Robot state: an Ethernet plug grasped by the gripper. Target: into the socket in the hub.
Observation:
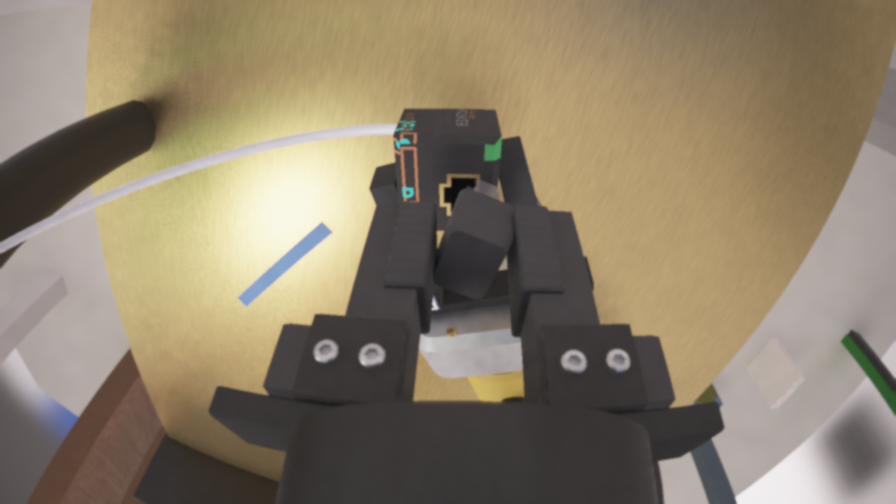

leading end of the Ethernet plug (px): [482, 199]
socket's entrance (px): [463, 195]
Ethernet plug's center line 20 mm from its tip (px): [474, 235]
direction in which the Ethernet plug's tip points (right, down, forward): [0.17, -0.55, 0.82]
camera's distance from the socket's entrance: 11.5 cm
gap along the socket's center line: 2 mm
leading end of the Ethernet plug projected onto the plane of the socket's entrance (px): [481, 195]
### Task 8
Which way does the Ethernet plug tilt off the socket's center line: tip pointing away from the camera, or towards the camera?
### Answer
away
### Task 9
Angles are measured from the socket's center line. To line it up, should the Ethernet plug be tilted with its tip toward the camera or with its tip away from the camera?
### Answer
Tilt it 6° with its tip toward the camera.
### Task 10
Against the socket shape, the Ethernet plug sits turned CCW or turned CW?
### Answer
CW
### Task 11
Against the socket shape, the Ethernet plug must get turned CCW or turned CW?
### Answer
CCW
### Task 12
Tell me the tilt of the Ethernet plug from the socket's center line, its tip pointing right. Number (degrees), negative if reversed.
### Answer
7
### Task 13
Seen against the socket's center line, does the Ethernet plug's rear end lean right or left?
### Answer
left
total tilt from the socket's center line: 10°
